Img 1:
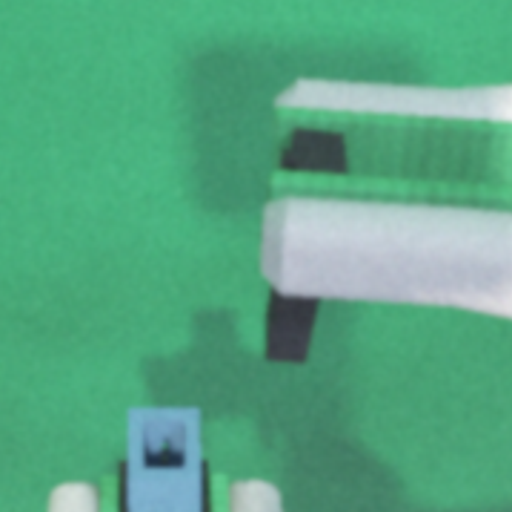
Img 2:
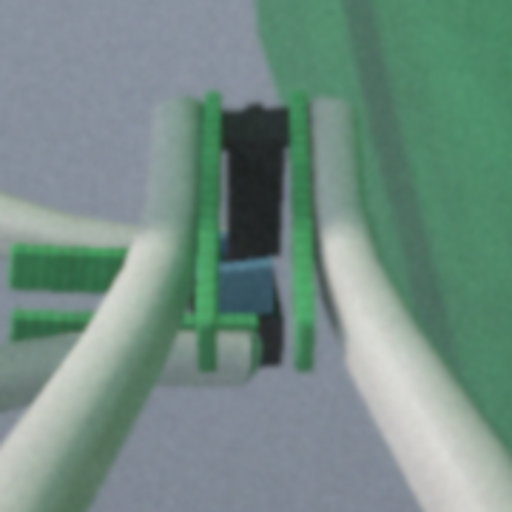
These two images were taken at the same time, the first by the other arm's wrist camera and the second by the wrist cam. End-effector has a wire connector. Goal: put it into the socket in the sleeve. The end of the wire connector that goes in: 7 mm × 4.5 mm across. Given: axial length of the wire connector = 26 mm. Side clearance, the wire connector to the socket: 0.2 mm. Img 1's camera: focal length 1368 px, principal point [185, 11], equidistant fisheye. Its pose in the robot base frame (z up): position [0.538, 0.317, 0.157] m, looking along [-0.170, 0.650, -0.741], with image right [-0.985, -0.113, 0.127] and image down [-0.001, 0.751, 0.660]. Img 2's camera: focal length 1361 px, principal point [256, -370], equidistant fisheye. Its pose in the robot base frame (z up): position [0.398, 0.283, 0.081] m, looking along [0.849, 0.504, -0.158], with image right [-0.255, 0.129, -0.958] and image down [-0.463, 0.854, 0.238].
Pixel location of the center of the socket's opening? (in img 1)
[164, 443]

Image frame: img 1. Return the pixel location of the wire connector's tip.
[284, 341]

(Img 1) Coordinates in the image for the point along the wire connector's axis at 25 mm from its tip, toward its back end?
[320, 161]

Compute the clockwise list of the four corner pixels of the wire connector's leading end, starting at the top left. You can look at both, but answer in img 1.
[263, 316], [304, 320], [306, 366], [264, 363]

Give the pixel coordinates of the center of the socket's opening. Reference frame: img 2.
[233, 249]

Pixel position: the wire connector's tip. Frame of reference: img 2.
[253, 246]

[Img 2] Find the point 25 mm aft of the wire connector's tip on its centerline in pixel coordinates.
[256, 127]

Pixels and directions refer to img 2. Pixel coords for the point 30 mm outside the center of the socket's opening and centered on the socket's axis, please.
[231, 106]

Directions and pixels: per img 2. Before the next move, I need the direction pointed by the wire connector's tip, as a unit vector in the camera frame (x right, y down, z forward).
[-0.02, 0.88, 0.47]

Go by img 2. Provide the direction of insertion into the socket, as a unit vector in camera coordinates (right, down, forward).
[0.00, 0.92, 0.39]

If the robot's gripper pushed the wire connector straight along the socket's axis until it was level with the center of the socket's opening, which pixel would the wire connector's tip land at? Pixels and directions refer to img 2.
[253, 316]

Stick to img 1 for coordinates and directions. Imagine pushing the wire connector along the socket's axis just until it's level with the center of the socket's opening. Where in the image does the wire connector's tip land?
[277, 433]

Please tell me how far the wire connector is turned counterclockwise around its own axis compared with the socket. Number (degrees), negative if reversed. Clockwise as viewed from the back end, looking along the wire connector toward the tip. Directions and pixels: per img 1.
-3

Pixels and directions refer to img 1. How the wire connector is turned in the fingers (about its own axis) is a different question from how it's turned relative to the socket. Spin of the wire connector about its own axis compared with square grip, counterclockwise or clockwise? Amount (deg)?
Counterclockwise, 5°

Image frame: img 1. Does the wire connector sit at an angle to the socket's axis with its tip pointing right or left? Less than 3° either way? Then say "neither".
Left

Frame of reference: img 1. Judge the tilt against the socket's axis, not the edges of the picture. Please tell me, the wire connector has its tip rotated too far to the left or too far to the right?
Too far to the left.

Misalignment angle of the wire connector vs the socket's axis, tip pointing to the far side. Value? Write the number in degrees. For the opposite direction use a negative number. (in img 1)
-1

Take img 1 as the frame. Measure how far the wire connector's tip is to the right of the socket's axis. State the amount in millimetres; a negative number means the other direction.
13

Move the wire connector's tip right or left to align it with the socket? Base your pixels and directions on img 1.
Left

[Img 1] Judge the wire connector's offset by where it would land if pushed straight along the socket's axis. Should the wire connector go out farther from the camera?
No

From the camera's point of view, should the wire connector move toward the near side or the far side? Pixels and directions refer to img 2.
Toward the far side.
